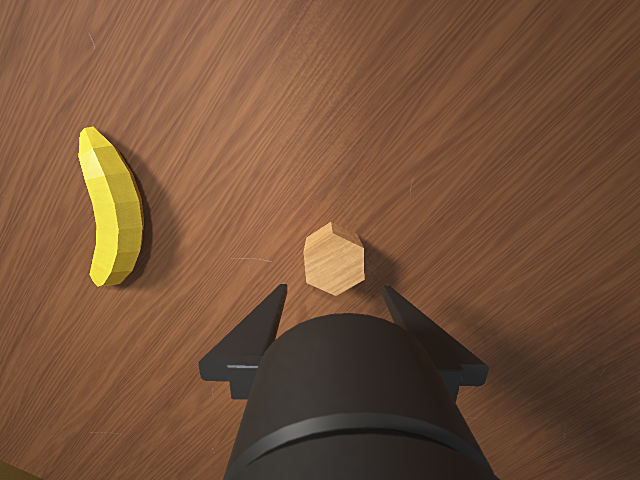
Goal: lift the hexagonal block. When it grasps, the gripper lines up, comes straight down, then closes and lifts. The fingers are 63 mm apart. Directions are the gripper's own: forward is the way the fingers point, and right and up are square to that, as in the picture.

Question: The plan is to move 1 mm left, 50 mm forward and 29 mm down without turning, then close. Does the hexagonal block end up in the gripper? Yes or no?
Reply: No

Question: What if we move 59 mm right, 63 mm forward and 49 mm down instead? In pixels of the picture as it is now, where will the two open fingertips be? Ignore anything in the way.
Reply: (357, 302) and (422, 303)

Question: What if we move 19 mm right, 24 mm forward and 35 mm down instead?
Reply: (316, 312) and (394, 314)

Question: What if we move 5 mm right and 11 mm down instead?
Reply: (295, 302) and (388, 304)

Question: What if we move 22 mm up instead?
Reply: (286, 258) and (385, 260)

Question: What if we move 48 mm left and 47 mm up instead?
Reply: (206, 218) and (309, 220)

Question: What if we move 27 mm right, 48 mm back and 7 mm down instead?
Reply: (329, 350) and (458, 353)
